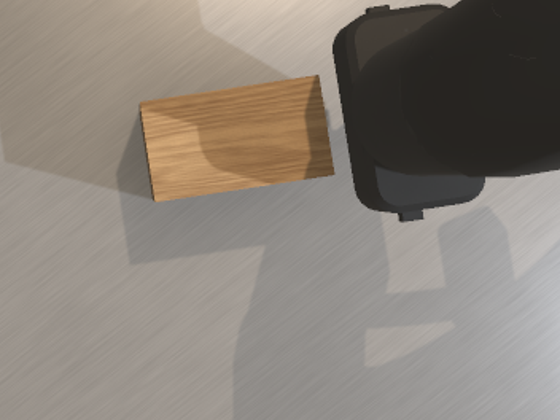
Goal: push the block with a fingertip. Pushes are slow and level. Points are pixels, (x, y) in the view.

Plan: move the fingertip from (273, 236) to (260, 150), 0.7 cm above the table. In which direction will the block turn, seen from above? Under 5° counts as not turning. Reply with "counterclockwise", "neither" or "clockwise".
counterclockwise
